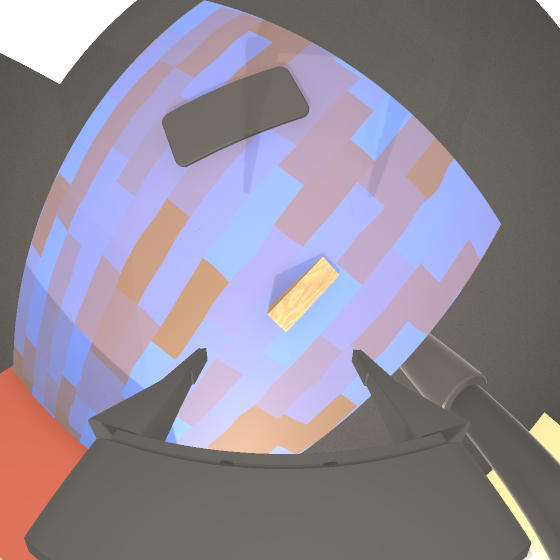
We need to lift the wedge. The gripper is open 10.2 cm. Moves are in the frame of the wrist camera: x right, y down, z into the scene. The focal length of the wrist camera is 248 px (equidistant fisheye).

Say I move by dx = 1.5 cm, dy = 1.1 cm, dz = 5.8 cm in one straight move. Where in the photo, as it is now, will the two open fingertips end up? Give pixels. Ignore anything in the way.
[241, 348] and [350, 348]

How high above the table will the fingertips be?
3.2 cm

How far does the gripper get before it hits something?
All the way
